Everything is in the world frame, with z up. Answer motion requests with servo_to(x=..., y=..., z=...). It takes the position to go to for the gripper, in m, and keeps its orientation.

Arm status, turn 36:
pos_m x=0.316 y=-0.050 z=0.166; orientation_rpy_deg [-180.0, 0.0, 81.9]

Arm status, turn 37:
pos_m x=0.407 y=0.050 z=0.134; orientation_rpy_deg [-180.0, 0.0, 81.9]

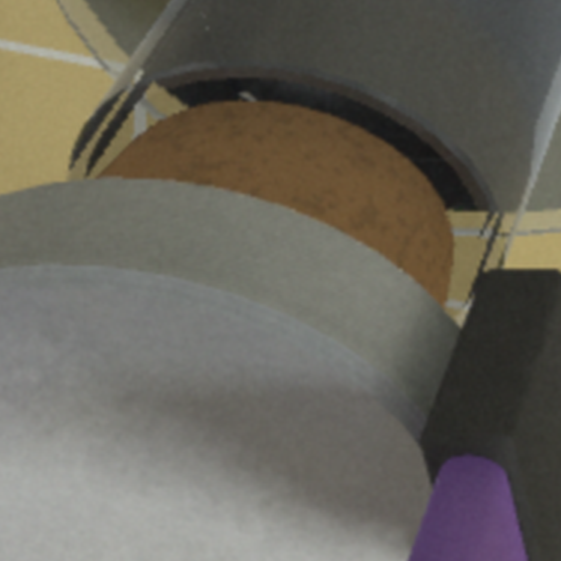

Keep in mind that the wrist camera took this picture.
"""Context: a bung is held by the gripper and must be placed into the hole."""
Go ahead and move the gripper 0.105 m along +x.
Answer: servo_to(x=0.512, y=0.050, z=0.134)
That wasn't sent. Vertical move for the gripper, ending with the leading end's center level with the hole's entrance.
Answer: servo_to(x=0.407, y=0.050, z=0.134)
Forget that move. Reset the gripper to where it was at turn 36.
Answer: servo_to(x=0.316, y=-0.050, z=0.166)
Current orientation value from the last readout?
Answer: [-180.0, 0.0, 81.9]
